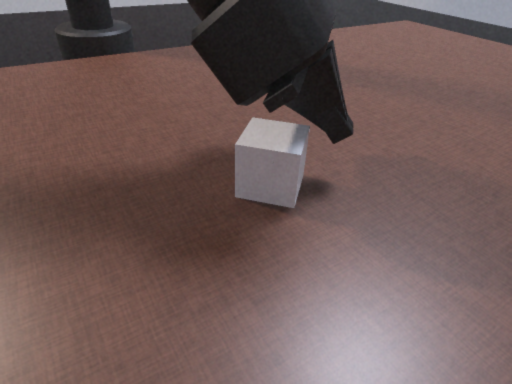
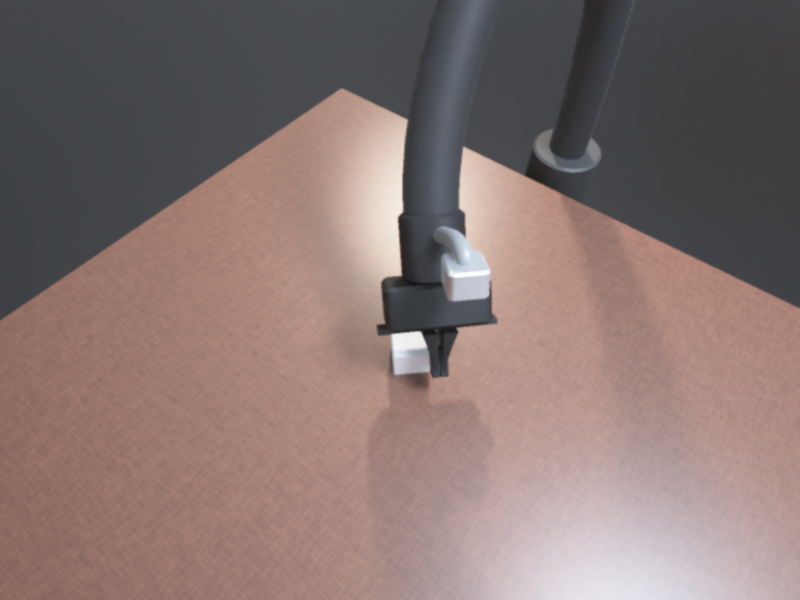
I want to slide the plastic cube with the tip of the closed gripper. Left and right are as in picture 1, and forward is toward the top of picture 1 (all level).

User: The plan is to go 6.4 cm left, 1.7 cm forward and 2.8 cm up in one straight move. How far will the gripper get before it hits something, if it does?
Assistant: About 0.9 cm
